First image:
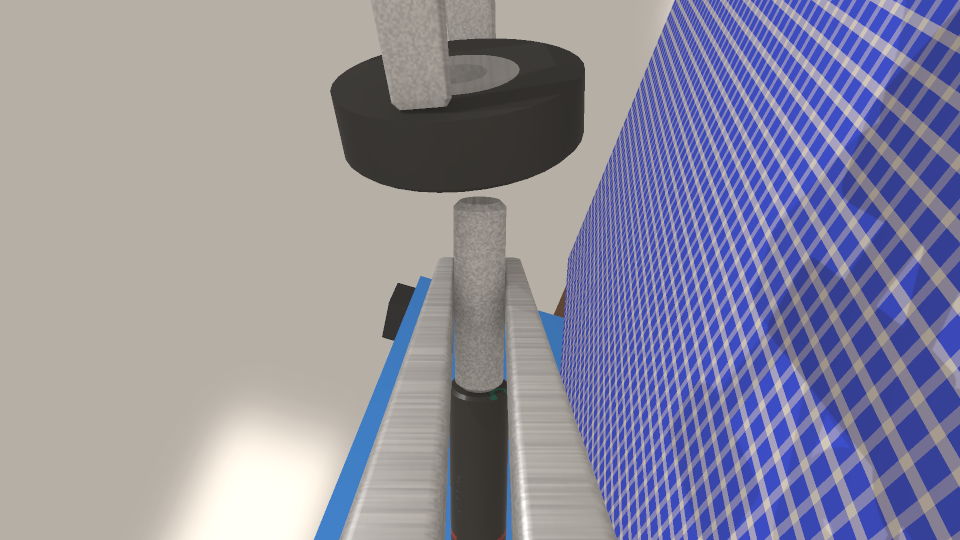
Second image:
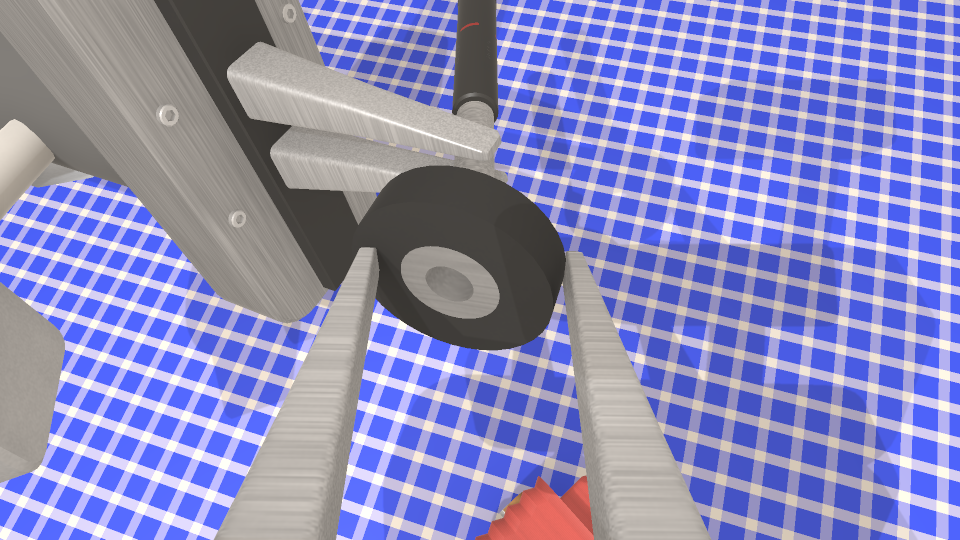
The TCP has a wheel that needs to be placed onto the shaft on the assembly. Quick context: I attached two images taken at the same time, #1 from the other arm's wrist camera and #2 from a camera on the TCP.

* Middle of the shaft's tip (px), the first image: x=479, y=200
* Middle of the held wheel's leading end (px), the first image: x=463, y=138
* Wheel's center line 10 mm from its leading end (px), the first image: x=457, y=77
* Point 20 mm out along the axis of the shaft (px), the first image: x=480, y=76
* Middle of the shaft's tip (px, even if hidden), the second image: x=473, y=215
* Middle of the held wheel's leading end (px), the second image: x=468, y=244
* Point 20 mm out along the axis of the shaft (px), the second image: x=472, y=292
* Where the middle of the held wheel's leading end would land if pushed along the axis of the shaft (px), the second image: x=469, y=206
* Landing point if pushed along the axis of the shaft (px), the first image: x=463, y=200
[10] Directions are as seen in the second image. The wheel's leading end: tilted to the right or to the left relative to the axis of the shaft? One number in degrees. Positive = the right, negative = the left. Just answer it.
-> +18
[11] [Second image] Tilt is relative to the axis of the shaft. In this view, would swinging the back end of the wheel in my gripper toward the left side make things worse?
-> Yes
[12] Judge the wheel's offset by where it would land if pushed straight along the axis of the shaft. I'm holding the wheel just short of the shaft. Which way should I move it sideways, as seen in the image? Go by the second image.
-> Right.
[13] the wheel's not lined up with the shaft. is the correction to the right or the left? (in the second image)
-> to the right
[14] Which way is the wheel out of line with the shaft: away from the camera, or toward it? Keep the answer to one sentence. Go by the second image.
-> It is out of line toward the camera.
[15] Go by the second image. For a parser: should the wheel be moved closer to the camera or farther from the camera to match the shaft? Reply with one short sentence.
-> It should be moved farther from the camera.
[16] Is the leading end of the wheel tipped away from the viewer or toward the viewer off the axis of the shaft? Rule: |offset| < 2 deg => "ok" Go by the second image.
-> ok
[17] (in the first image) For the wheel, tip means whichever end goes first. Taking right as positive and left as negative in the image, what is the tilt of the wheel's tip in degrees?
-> 5°
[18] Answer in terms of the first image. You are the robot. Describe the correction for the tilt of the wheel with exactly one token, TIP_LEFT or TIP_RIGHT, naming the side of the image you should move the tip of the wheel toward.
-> TIP_LEFT
